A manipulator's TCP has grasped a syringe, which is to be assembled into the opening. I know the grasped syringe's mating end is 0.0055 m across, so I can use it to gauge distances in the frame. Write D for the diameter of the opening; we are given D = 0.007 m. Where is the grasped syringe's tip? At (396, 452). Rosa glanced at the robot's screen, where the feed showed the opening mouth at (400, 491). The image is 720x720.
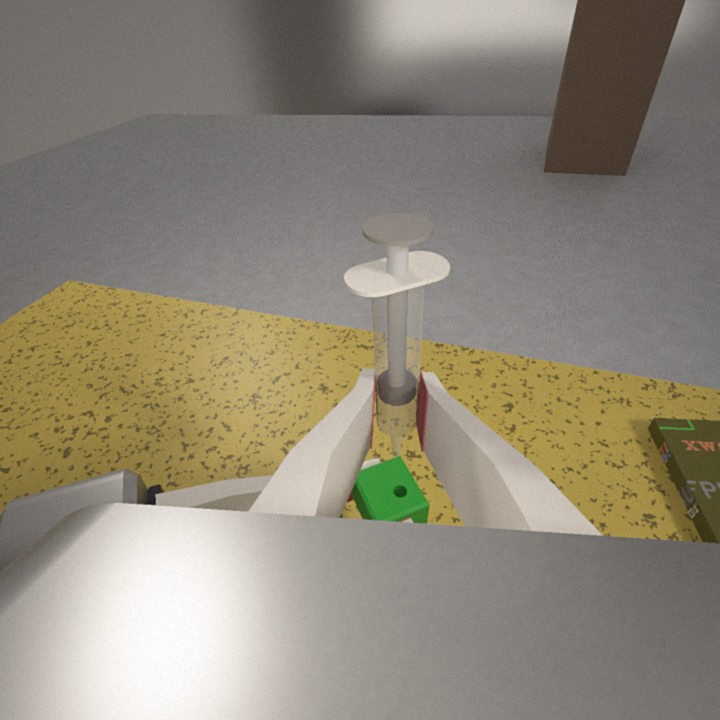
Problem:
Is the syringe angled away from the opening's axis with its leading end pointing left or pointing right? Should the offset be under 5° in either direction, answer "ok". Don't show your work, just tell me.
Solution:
ok

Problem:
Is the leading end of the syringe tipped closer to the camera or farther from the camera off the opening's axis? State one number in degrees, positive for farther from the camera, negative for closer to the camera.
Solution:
0

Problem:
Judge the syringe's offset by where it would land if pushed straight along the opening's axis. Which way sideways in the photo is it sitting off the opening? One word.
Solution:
left

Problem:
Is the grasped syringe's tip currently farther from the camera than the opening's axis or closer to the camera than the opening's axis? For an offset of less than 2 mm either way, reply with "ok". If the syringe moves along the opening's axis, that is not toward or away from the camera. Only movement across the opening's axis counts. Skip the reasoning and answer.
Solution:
farther

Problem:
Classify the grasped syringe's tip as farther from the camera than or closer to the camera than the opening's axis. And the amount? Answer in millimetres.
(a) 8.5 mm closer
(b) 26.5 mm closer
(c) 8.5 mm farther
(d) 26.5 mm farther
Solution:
c

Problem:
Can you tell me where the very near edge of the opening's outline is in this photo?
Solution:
(399, 497)

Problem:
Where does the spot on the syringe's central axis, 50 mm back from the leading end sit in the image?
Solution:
(396, 376)

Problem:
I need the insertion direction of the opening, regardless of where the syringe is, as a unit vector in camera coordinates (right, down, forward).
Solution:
[0.03, 0.76, 0.65]

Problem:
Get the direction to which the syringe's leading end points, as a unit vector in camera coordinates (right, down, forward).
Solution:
[0.05, 0.76, 0.65]

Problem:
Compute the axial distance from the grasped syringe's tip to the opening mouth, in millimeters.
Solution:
19.4 mm

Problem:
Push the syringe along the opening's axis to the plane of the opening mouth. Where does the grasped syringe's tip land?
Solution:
(395, 475)
